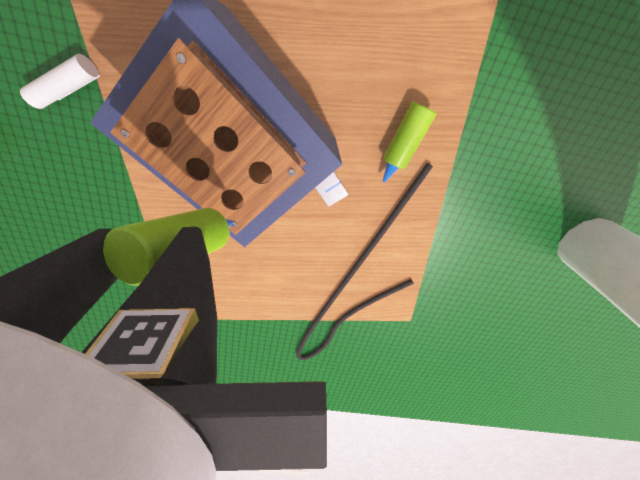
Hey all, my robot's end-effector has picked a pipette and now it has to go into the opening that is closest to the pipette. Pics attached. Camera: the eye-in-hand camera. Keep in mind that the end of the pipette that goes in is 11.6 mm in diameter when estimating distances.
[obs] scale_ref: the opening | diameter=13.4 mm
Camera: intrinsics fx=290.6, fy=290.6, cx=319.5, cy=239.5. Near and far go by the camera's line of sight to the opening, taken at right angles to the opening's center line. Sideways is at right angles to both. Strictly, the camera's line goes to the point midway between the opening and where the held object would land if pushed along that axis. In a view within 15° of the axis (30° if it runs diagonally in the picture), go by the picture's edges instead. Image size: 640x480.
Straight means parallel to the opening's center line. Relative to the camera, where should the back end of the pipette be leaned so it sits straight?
Away from the camera
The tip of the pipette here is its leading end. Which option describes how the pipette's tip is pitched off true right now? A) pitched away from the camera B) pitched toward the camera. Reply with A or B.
A
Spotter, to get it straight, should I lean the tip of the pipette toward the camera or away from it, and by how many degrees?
Toward the camera, 6°
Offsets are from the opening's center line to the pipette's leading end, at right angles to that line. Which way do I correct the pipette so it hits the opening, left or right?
left
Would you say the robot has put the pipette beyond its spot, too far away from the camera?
Yes
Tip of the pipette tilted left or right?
Right
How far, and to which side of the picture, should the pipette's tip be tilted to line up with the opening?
23° to the left
